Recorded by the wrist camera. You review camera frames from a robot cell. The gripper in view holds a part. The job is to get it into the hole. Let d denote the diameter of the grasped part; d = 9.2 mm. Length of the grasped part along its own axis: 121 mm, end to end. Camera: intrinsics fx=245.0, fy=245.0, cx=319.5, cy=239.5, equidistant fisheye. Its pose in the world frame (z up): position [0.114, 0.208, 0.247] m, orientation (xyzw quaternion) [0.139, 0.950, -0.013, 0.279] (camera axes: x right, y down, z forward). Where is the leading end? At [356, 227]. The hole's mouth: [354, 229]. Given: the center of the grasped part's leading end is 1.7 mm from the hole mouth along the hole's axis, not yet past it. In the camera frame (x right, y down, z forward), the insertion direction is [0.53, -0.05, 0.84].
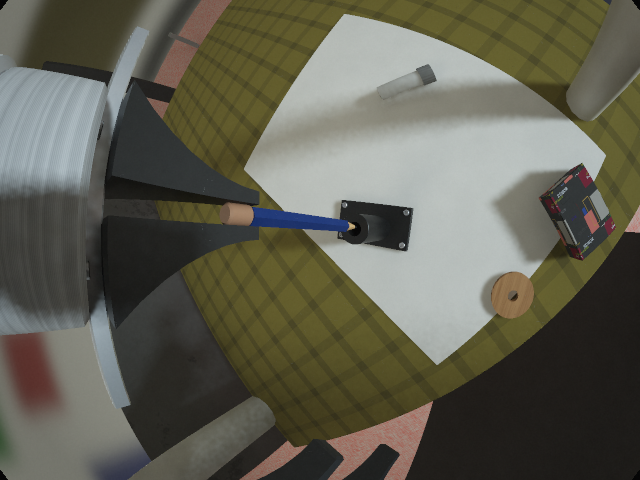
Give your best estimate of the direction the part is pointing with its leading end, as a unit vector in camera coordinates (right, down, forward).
[0.54, 0.00, 0.84]

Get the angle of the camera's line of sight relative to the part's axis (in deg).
24

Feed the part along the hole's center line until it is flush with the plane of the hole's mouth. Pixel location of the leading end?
[357, 227]

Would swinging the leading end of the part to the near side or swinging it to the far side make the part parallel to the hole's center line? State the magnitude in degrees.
0°

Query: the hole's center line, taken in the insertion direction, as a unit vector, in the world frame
[0.00, 0.00, -1.00]

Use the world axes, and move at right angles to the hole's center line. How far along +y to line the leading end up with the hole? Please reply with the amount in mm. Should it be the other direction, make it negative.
0.6

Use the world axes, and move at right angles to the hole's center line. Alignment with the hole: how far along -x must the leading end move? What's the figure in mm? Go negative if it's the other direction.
-2.9

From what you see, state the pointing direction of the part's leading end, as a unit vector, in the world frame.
[0.01, 0.05, -1.00]

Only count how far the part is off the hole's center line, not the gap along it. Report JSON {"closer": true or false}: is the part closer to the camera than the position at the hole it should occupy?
{"closer": true}

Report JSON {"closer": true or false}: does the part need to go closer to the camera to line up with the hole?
{"closer": false}

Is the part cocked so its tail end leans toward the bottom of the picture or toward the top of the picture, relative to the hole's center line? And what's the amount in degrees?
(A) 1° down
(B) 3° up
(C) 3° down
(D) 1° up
B

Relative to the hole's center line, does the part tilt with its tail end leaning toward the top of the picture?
yes

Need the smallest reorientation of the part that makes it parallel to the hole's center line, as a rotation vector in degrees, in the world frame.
[-3, 1, 0]
